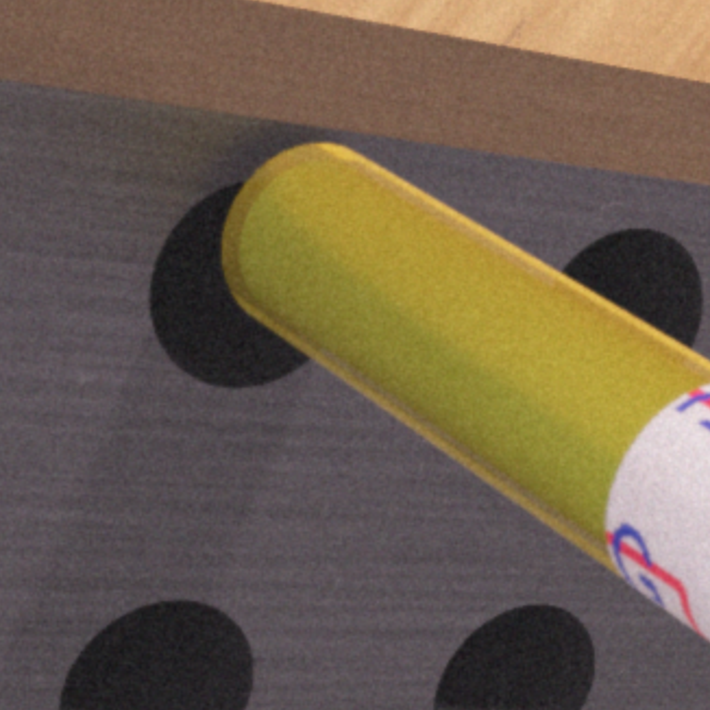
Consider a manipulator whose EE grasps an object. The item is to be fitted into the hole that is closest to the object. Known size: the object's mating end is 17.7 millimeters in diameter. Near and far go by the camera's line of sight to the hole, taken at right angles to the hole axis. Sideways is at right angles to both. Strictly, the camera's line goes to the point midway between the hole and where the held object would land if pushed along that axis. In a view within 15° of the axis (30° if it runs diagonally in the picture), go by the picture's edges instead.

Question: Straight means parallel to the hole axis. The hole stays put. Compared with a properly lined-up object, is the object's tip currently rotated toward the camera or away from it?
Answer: The tip is rotated 3° toward the camera.
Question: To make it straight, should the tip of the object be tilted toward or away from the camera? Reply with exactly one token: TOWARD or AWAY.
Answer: AWAY
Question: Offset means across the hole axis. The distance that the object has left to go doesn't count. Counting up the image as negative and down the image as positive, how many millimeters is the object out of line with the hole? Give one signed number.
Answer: -6.6 mm
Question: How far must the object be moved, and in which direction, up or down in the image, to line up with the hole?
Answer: 6.6 mm down
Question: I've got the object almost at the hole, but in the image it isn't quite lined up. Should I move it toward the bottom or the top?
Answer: bottom
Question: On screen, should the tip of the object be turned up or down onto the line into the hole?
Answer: up
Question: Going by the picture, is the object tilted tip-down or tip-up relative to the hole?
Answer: tip-down
